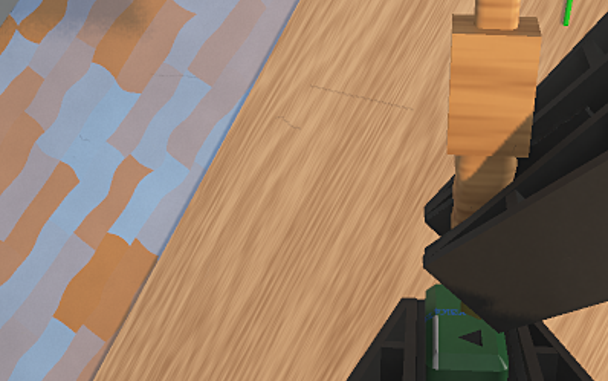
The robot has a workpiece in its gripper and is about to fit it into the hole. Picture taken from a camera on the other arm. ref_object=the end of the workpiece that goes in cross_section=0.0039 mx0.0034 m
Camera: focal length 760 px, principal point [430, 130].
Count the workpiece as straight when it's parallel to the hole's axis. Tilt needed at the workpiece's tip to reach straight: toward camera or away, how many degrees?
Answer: Toward, 10°

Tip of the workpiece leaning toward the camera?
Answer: No
